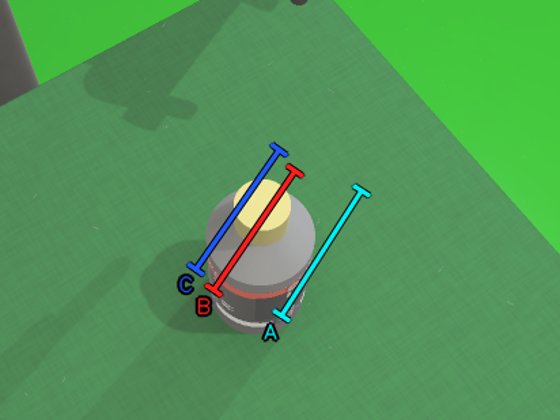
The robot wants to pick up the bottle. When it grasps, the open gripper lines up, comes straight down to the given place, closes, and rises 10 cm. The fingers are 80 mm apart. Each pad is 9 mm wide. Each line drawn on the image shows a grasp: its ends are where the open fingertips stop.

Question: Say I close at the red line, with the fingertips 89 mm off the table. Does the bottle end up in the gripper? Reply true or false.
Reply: true
